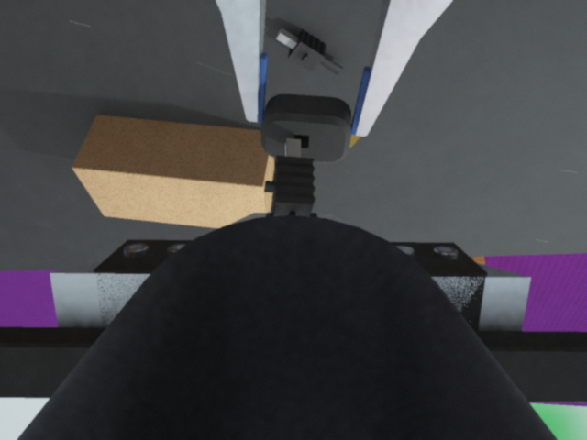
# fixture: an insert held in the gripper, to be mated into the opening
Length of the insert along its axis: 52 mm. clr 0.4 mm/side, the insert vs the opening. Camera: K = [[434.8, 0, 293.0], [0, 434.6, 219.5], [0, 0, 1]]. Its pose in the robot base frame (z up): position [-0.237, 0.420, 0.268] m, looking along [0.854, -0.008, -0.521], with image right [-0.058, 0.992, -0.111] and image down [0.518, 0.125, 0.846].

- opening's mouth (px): (300, 141)
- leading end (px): (292, 143)
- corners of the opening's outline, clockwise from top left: (293, 134), (309, 135), (308, 148), (292, 147)
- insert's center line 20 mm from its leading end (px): (292, 184)
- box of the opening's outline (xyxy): [292, 134, 309, 148]
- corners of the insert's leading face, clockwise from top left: (286, 138), (300, 139), (298, 148), (285, 147)
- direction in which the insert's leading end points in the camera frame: [0.01, -0.87, 0.50]
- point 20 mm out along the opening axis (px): (296, 173)
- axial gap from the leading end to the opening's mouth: 1 mm
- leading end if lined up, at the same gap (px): (300, 143)
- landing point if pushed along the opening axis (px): (293, 141)
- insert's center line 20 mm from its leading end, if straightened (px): (287, 175)

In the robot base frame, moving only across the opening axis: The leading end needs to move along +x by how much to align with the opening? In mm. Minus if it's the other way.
0

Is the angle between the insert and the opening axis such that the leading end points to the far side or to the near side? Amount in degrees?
12.6 deg to the near side

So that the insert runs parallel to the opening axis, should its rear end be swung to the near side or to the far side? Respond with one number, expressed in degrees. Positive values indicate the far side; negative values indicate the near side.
-12.6

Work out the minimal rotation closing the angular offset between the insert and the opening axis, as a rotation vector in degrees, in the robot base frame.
[6, -13, 1]

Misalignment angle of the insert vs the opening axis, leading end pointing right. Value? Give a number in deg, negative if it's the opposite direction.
-6.3

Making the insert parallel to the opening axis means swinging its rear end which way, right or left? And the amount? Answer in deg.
6.3 deg left

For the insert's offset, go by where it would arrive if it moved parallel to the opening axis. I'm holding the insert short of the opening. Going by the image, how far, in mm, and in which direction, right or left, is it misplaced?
3 mm, left

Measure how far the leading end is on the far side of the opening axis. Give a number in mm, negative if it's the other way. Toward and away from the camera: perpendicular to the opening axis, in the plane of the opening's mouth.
1

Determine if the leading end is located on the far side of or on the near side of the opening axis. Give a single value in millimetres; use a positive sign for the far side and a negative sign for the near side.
1

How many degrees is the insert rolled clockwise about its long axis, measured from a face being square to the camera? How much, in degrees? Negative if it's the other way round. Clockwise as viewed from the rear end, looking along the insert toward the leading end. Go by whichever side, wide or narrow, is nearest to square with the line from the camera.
7.0

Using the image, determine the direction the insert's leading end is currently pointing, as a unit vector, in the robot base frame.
[-0.03, -0.11, -0.99]

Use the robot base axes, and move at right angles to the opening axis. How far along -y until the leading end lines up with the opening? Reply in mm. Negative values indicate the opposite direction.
-3

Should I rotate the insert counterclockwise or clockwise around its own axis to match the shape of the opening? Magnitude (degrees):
6.9 deg counterclockwise
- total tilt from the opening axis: 14.1 deg
